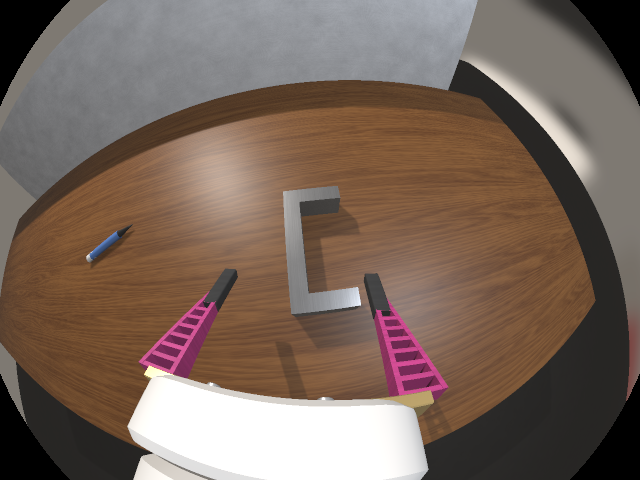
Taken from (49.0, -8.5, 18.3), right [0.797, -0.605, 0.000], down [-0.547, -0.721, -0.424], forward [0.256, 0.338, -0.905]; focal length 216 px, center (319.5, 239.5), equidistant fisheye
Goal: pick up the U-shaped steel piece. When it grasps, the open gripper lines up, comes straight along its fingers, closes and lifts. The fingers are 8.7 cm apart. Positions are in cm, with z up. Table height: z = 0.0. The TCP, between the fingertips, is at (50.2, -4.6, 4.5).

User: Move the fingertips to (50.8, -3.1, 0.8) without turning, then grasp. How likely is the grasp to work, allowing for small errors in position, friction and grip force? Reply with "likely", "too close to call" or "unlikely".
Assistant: unlikely
